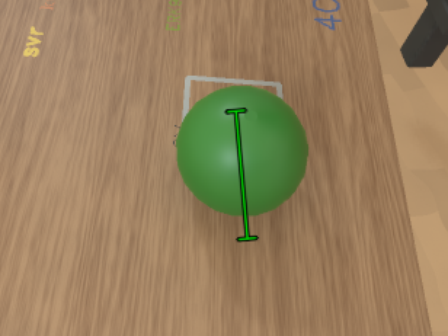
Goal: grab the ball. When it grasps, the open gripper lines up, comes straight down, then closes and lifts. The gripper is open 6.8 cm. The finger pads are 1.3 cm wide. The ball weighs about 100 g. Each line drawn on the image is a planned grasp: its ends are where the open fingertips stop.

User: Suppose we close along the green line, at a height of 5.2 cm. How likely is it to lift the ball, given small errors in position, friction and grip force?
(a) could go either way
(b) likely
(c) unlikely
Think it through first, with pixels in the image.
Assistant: Open fingertips: (247, 238) and (236, 111)
Way in: a finger hits the ball at (248, 95).
Answer: c
